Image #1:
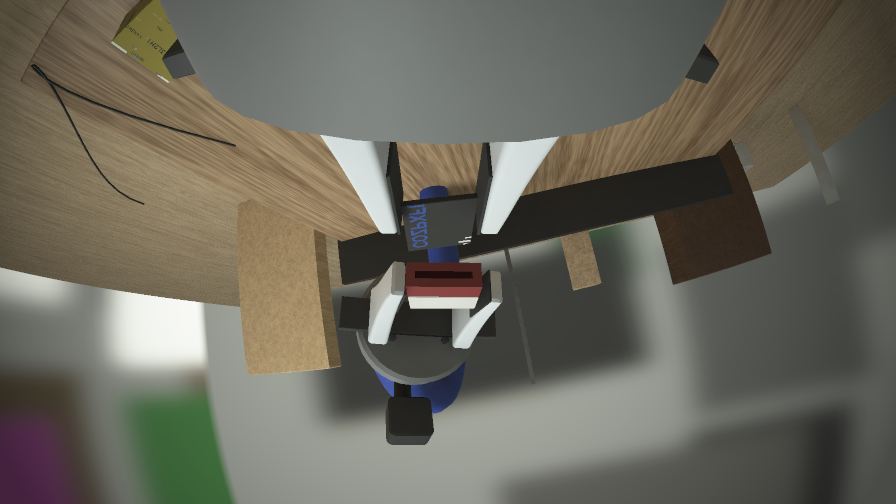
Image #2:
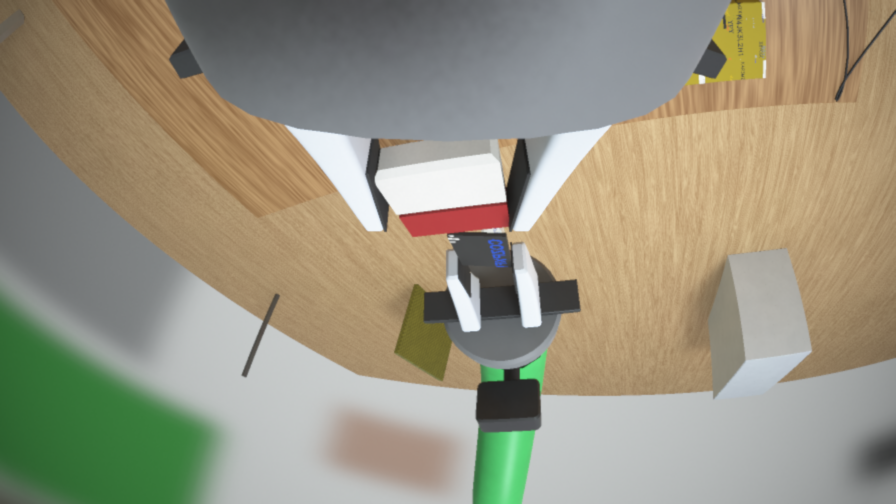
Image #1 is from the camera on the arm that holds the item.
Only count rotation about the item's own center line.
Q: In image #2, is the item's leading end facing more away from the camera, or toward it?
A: toward
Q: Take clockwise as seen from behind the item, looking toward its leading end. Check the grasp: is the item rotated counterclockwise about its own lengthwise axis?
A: yes
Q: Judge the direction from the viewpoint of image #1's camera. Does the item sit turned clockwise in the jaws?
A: no
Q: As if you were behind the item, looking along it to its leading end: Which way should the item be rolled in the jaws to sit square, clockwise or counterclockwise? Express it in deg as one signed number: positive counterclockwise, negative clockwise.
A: -8
